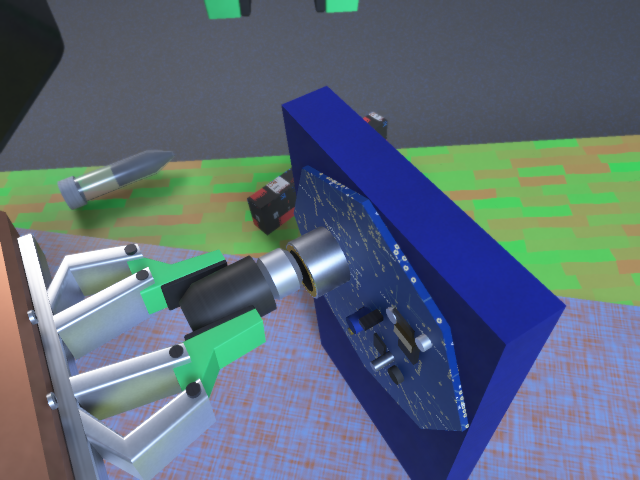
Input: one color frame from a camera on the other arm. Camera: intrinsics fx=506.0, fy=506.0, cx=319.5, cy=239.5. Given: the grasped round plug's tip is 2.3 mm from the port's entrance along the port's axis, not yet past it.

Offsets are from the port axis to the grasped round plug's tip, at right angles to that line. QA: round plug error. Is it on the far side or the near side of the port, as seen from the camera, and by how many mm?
Near side, 5 mm

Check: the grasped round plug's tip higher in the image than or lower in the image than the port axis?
Higher

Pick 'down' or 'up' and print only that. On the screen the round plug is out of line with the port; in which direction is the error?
up
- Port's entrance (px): (301, 270)
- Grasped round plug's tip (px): (294, 265)
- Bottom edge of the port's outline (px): (312, 291)
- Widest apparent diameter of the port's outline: 47 px
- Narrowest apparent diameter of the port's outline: 10 px
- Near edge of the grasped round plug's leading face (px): (297, 263)
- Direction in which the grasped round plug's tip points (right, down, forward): [0.86, -0.44, 0.26]
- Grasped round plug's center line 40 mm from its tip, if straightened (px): (198, 315)
